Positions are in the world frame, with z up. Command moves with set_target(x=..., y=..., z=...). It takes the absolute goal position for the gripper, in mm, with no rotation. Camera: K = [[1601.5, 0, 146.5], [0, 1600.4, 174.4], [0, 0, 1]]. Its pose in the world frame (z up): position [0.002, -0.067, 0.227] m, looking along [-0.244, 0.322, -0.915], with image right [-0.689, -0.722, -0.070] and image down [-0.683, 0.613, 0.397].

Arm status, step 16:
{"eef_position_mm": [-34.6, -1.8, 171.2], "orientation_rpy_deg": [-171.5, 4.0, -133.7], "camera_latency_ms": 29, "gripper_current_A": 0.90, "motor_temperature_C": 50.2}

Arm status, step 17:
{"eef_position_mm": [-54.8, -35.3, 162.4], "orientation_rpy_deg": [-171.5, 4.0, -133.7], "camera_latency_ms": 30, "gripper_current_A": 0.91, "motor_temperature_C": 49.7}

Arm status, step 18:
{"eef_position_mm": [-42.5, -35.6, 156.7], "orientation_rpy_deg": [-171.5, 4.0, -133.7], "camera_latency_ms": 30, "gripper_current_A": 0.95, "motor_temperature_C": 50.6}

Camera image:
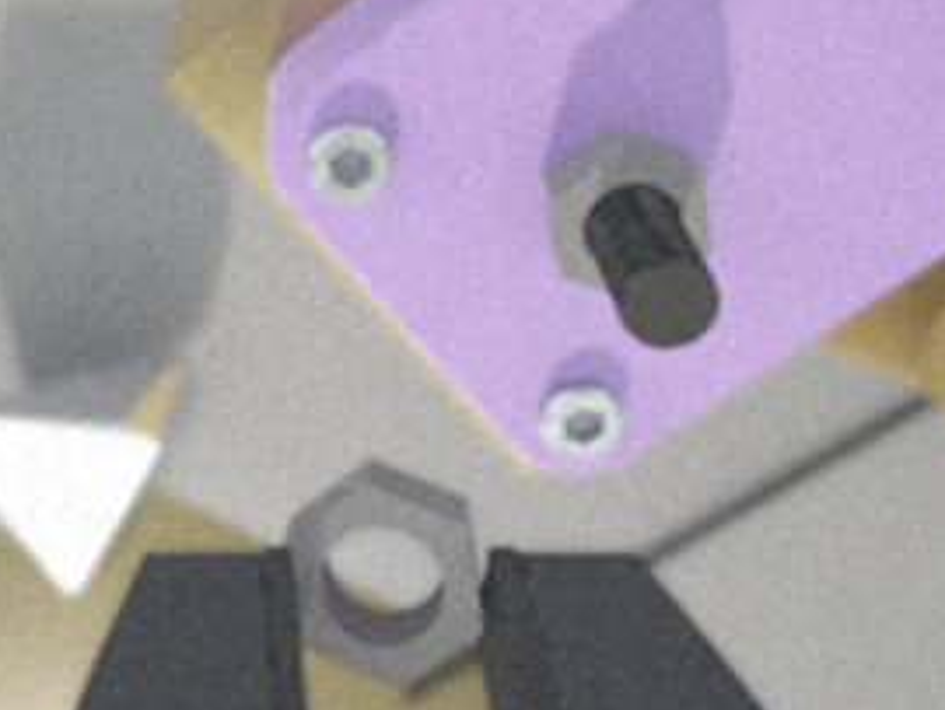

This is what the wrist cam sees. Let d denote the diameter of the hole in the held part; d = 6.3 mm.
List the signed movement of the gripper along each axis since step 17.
[12.3, -0.3, -5.7]
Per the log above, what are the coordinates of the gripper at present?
[-42.5, -35.6, 156.7]
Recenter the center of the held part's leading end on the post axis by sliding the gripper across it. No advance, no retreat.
set_target(x=-46.9, y=-54.3, z=156.7)
